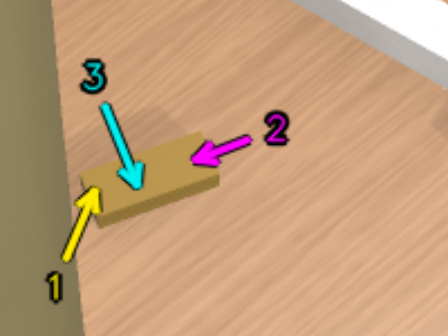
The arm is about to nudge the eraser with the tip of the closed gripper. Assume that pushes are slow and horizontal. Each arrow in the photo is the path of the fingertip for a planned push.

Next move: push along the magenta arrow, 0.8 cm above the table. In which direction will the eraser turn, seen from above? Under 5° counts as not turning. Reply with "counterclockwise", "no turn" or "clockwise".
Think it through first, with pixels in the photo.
The push goes from (247, 139) to (196, 159).
In the photo, it goes mostly left.
The center of mass is at (149, 179).
The push's line passes through the center of mass.
Pushing left, through the center of mass, slides it with almost no turn.
Answer: no turn
